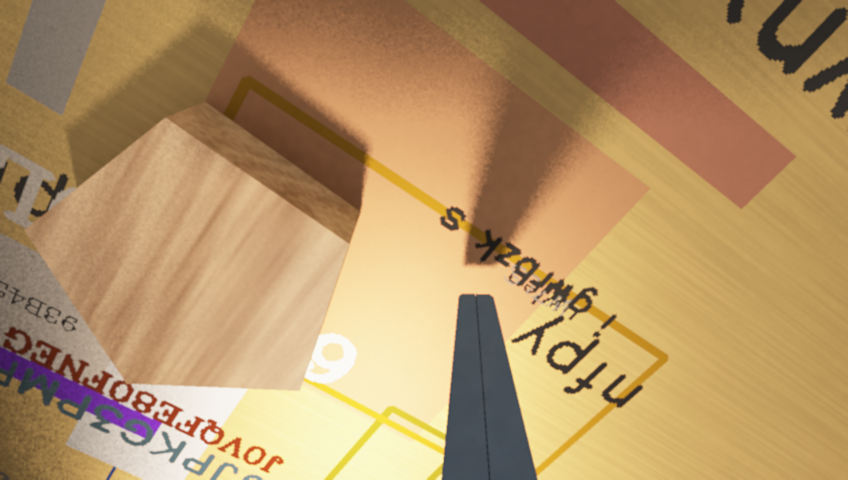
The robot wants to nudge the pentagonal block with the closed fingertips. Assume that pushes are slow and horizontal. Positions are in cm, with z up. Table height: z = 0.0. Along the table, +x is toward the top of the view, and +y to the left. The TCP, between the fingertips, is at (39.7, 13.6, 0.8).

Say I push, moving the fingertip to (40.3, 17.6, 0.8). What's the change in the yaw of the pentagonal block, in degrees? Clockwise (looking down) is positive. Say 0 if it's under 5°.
0

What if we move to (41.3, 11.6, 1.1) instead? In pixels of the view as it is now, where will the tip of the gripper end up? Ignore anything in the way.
(576, 243)
